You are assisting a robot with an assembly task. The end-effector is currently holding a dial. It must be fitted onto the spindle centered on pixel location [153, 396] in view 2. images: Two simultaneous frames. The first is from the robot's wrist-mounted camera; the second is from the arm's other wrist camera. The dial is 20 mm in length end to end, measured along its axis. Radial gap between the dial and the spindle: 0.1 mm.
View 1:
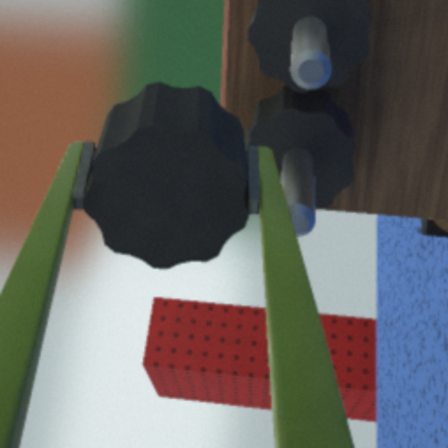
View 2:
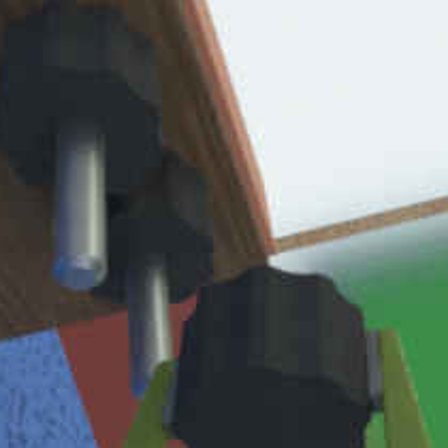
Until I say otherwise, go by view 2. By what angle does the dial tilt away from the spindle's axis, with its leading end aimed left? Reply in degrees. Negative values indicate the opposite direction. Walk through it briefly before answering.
Leading end at (274, 329)
20 mm back along its center line: (273, 429)
If it were straight, that would be at (291, 432)
The difference has a component of 18.4 px left
At about 6.71 px/mm, that's 18.4 / 6.71 = 2.7 mm
Its tail end leans asin(2.7 / 20) = 8° that way, so its leading end points right
So: -8

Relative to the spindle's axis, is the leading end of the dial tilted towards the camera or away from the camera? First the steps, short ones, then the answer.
Leading end at (274, 329)
20 mm back along its center line: (273, 429)
If it were straight, that would be at (291, 432)
The difference has a component of 4.0 px towards the camera
At about 3.61 px/mm, that's 4.0 / 3.61 = 1.1 mm
Its tail end leans asin(1.1 / 20) = 3° that way, so its leading end points away from the camera
So: away

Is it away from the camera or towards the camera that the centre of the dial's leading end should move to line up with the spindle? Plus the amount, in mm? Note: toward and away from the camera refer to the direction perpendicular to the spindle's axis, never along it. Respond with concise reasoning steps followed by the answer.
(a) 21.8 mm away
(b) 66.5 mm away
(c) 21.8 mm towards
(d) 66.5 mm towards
View 2: leading end at (274, 329), spindle at (153, 396)
View 1: leading end at (172, 149), spindle at (310, 71)
Let g be the gap along the axis, d the offset away from view 2's camera, and s the offset to the right in view 2
s ≈ 21.9 mm
In view 2 it looks -9.7 mm out along the axis: 0.82 g + 0.58 d - 0.05 s = -9.7
In view 1 it looks 14.2 mm out along the axis: 0.27 g - 0.91 d - 0.32 s = 14.2
Solving: g = 5.0 mm, d = -21.8 mm
So: a
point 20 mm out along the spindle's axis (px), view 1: (311, 103)
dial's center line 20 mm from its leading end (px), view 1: (167, 200)
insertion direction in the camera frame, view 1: [0.13, -0.38, 0.92]
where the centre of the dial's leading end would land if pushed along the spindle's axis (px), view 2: (270, 307)
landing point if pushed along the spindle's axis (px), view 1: (176, 140)
